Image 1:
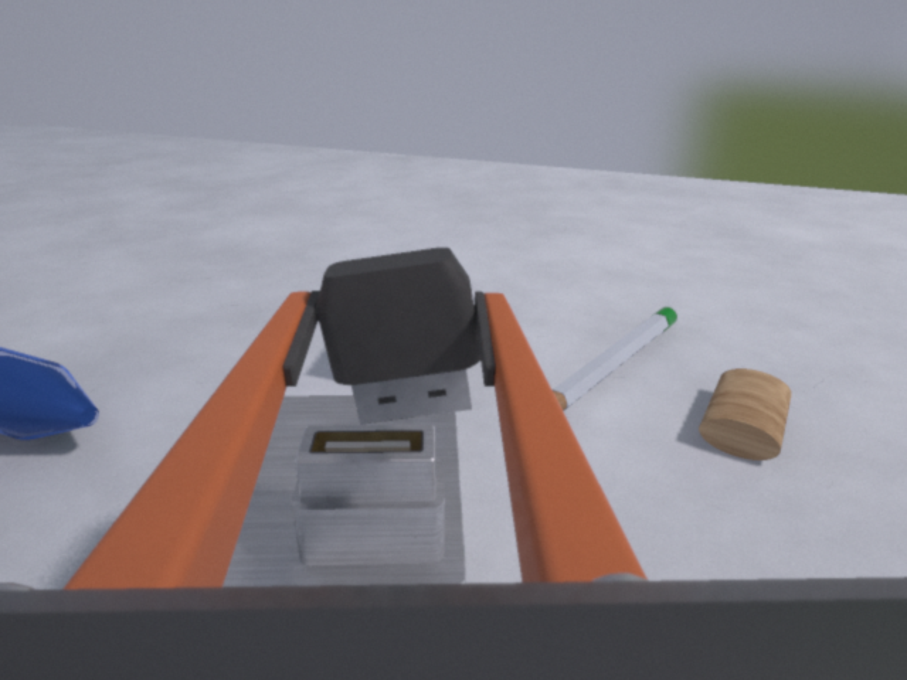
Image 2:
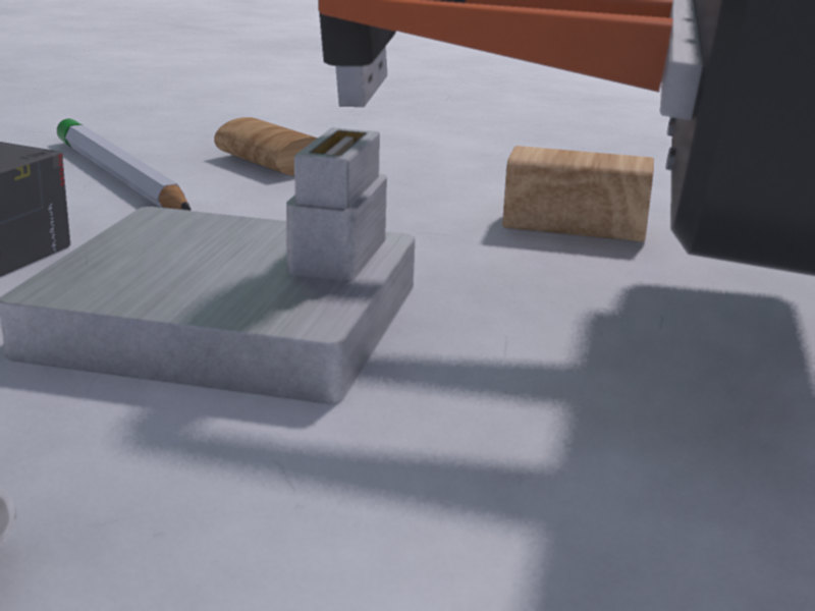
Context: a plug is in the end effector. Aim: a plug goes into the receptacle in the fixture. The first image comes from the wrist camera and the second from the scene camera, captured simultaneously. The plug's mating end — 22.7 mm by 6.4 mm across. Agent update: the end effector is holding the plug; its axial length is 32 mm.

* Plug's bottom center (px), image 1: (416, 409)
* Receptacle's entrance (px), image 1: (367, 441)
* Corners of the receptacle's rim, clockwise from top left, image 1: (316, 432), (421, 431), (421, 451), (310, 452)
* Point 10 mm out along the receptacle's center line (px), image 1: (365, 403)
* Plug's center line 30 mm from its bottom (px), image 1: (390, 271)
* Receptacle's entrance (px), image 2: (339, 142)
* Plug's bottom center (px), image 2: (364, 91)
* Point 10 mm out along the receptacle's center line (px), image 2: (339, 100)
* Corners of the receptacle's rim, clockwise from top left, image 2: (310, 153), (338, 130), (366, 132), (339, 155)
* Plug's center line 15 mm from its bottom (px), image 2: (359, 29)
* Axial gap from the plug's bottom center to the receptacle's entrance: 10 mm
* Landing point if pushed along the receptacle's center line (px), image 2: (363, 133)
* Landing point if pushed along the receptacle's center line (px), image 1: (417, 449)
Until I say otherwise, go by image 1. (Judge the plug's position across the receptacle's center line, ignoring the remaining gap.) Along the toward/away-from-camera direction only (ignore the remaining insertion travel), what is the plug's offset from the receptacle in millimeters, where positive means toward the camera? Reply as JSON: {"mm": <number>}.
{"mm": 4}
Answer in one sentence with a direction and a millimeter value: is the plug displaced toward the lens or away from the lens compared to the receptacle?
It is displaced 4 mm toward the lens.
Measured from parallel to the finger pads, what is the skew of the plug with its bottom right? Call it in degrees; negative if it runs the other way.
9
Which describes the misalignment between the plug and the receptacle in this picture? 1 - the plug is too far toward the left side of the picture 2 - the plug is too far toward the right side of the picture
2
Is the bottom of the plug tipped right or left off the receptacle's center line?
Right
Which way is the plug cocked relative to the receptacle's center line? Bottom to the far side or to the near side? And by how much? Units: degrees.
Near side, 4 deg
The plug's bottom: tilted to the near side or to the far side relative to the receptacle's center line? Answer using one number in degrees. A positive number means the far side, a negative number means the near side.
-4
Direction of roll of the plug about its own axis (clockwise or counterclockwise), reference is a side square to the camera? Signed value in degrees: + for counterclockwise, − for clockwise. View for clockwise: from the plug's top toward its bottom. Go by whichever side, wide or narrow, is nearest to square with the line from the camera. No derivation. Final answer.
-7
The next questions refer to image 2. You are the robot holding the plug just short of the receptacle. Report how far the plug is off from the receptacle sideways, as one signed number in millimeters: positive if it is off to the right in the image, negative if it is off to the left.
+6 mm
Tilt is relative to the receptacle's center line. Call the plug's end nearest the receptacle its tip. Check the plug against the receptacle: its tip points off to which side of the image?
Right
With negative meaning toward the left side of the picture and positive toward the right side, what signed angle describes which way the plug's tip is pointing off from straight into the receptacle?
+5°
